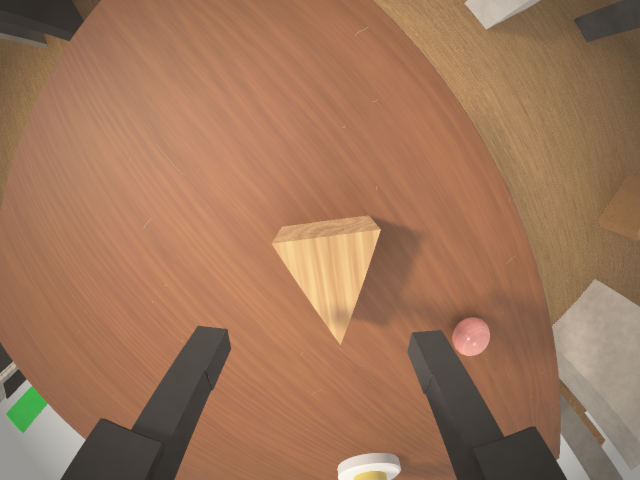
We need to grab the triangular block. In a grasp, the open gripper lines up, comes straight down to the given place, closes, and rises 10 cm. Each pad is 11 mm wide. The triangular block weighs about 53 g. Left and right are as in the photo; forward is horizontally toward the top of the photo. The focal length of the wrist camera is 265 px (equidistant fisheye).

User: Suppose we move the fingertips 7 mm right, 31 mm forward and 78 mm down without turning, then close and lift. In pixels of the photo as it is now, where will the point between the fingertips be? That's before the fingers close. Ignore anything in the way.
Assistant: (331, 225)

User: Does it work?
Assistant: Yes
